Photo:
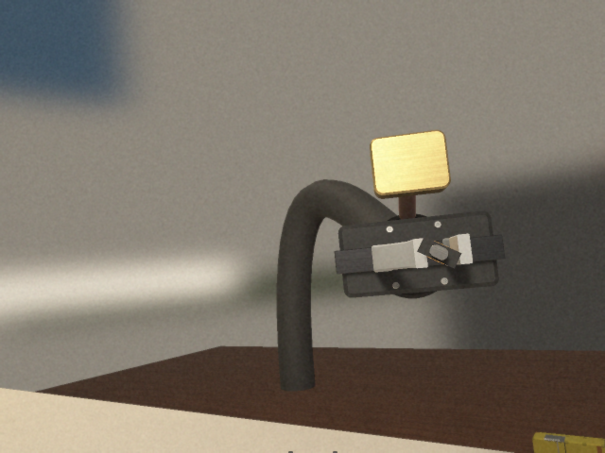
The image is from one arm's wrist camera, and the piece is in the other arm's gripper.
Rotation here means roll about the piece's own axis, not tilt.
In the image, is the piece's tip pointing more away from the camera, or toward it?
toward
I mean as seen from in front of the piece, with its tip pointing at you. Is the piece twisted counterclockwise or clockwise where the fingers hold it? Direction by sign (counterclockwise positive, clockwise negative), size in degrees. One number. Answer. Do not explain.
-31
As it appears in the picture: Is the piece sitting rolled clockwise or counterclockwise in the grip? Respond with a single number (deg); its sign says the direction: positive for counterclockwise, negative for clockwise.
-31
